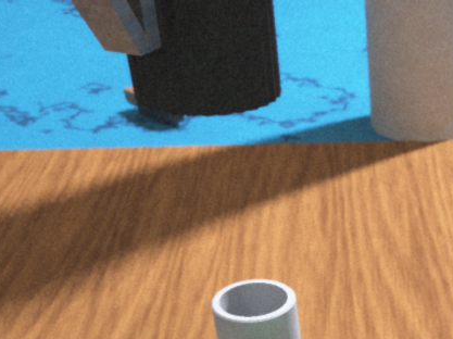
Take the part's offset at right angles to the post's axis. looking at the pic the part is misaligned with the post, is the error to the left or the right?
to the left
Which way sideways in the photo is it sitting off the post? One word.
left
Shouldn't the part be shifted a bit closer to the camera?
Yes
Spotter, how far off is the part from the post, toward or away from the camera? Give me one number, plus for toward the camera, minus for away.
-2.6 mm
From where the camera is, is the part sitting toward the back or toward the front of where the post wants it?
back
